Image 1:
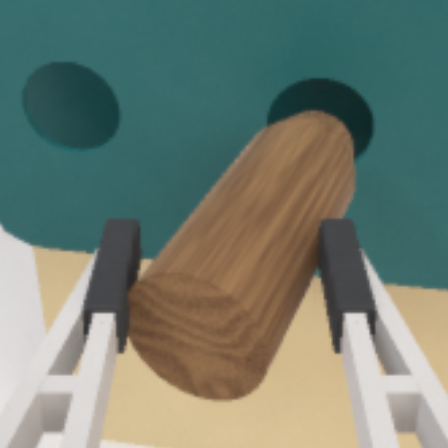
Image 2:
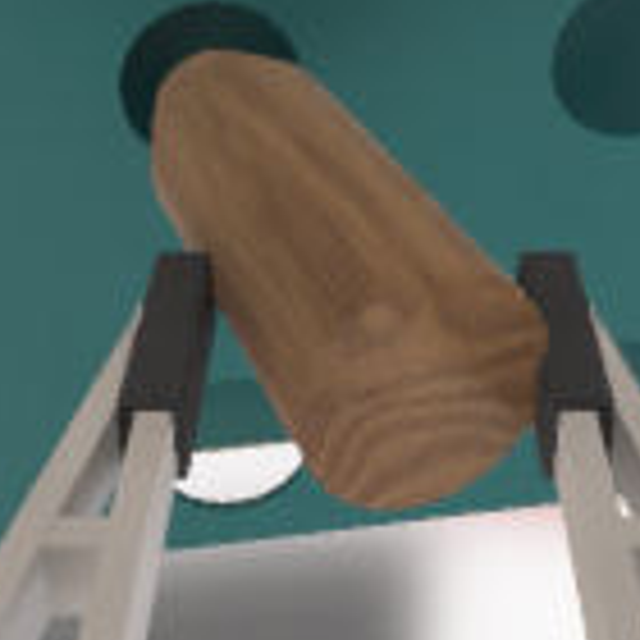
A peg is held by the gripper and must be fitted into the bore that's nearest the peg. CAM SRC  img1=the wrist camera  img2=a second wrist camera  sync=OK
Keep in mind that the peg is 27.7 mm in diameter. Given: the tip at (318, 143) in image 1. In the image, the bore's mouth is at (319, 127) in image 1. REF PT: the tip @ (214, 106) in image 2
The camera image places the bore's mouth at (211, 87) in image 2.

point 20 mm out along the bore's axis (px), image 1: (315, 165)
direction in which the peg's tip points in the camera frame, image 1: [0.38, -0.42, 0.82]
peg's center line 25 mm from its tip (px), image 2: (267, 176)
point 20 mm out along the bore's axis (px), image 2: (219, 141)
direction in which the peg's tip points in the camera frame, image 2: [-0.38, -0.37, 0.85]
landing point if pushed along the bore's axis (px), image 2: (211, 85)
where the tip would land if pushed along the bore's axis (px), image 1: (319, 128)
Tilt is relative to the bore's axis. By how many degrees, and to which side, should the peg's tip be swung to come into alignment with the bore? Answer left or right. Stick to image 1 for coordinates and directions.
13 degrees, left
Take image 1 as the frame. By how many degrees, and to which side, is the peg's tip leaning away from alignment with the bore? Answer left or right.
13 degrees, right
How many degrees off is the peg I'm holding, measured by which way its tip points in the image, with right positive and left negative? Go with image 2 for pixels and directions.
-13°
